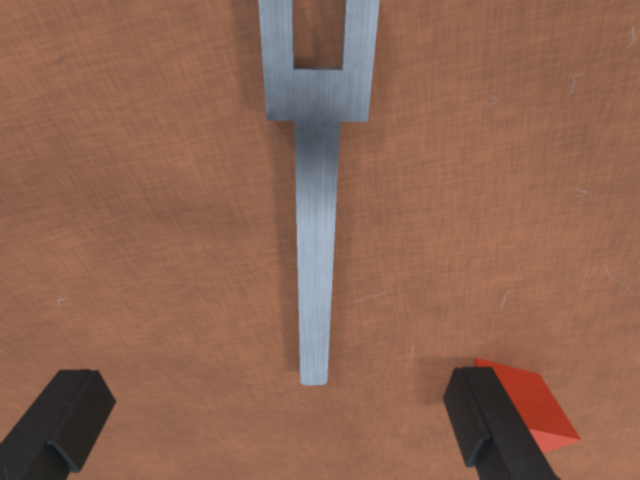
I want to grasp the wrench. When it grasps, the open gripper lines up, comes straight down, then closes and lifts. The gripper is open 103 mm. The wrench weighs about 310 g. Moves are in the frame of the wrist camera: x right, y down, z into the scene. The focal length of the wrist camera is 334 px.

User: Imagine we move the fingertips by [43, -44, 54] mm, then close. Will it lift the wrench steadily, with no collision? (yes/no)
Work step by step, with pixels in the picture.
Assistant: Open fingertips: [274, 239] and [493, 239]
Their height above the table: 7 mm
Way in: clear.
The fingers overlap it by 3 mm from their tips.
Width at the pads: 16 mm
Once gripped, the pads press on it head-on.
Weight: about 310 g
Center of mass: [315, 235], 1 mm horizontally from the middle of where it's gripped
The pads can hold that.
Answer: yes
